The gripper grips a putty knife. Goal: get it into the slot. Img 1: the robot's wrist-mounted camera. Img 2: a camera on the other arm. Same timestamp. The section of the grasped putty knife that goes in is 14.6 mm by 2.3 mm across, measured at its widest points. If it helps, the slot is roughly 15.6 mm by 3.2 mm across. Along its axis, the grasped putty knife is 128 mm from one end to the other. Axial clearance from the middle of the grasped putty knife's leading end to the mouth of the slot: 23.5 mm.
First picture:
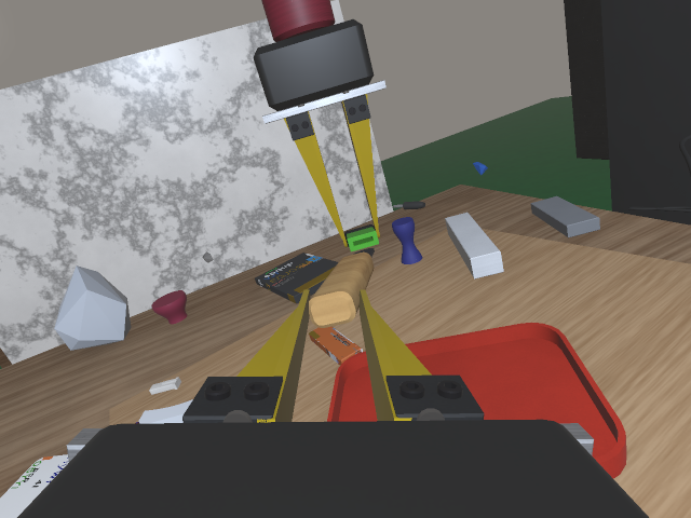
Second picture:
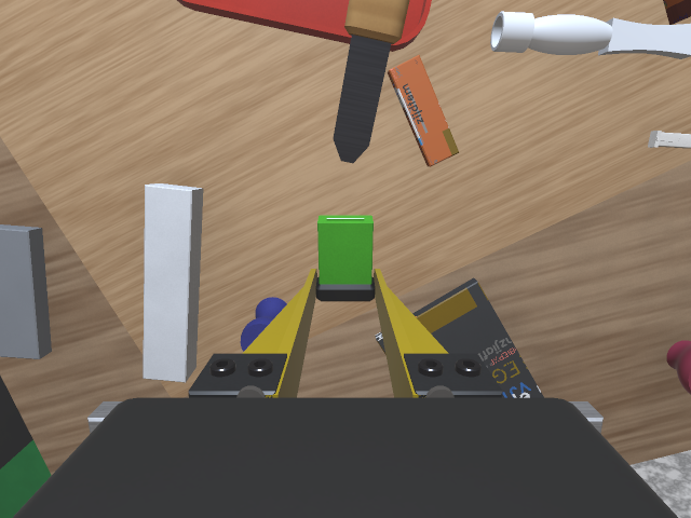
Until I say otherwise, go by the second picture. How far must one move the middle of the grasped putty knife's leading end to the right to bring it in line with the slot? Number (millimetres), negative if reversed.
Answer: -0.7
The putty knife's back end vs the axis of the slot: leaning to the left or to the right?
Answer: right
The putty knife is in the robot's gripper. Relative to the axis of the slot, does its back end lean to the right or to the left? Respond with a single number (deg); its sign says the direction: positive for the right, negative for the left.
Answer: 11
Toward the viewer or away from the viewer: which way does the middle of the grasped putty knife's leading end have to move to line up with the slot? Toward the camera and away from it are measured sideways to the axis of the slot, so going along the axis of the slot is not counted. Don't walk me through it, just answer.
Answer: toward
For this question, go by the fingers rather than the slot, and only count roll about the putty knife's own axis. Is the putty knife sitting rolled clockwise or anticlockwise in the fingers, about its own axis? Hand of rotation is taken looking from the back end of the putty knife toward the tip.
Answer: anticlockwise
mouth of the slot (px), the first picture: [363, 241]
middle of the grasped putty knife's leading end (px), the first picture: [365, 249]
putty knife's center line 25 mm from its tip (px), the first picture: [361, 257]
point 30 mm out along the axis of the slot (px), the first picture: [366, 247]
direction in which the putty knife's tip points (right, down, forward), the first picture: [0.16, -0.23, 0.96]
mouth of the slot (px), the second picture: [345, 219]
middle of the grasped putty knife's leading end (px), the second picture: [347, 161]
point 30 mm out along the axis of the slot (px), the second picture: [345, 146]
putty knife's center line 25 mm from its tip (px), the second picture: [359, 97]
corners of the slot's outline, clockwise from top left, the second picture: [327, 218], [363, 218], [364, 220], [326, 220]
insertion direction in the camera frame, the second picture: [0.00, 0.92, 0.40]
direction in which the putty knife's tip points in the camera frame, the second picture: [-0.19, 0.90, 0.40]
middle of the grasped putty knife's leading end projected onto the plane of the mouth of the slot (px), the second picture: [347, 217]
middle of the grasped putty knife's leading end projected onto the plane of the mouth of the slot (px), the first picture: [363, 244]
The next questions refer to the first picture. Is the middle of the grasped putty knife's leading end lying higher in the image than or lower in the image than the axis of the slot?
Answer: lower
